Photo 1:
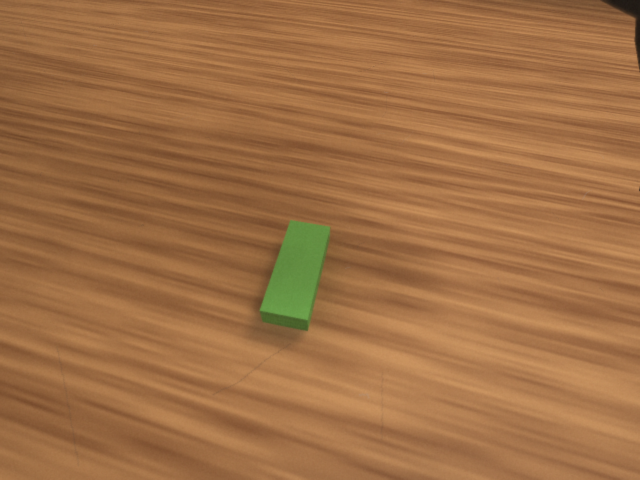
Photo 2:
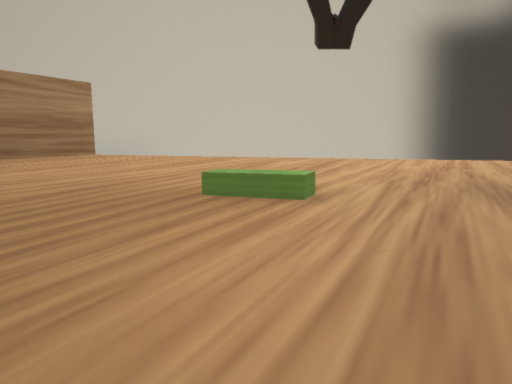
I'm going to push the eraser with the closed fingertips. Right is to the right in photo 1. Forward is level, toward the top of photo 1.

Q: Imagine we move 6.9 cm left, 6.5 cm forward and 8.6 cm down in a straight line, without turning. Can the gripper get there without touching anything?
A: Yes
